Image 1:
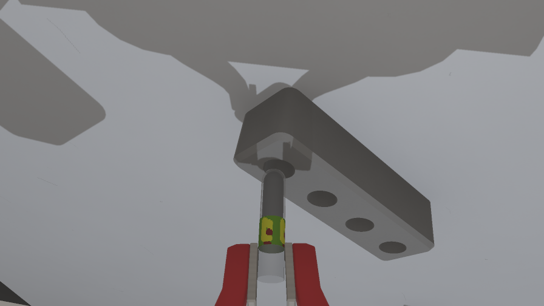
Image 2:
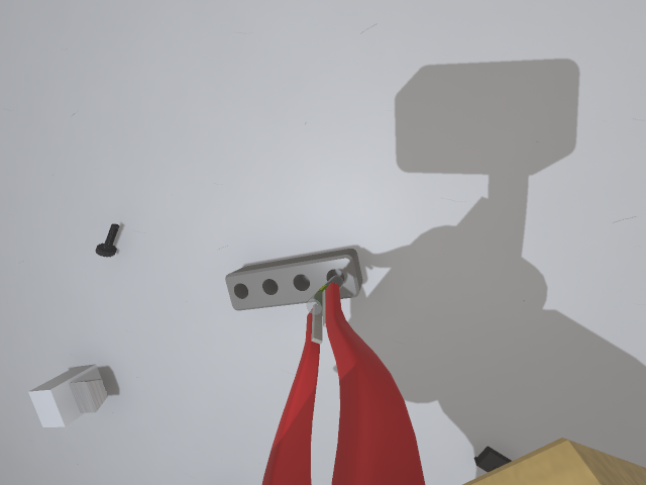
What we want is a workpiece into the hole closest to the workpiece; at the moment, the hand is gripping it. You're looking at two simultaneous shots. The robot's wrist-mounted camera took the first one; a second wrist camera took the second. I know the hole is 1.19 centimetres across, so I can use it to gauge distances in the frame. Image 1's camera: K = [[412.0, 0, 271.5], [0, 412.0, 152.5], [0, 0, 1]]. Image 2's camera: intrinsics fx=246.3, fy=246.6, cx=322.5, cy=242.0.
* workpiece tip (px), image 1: [274, 170]
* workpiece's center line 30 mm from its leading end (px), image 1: [271, 252]
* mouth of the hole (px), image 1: [278, 169]
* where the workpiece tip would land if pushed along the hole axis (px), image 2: [339, 278]
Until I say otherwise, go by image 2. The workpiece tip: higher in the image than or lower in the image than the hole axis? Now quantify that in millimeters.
lower, 0.2 mm
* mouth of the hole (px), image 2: [335, 277]
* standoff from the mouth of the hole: 2.6 mm
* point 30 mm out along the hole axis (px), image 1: [265, 244]
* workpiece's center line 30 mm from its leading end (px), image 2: [320, 299]
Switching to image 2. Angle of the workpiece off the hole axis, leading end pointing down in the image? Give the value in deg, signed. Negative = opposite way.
-3
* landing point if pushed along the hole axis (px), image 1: [275, 164]
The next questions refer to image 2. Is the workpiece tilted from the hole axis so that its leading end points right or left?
right
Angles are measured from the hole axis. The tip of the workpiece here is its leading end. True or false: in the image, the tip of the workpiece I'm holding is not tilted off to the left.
True
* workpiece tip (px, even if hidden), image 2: [338, 279]
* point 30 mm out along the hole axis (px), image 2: [324, 294]
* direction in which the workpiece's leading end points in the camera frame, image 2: [0.38, -0.21, 0.90]
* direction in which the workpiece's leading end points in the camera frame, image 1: [0.03, -0.84, 0.54]
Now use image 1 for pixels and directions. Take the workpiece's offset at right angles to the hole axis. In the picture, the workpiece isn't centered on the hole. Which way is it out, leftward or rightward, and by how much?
Leftward, 1.6 mm
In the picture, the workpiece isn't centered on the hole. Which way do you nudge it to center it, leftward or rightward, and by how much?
Rightward, 1.6 mm
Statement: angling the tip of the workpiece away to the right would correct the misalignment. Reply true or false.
true
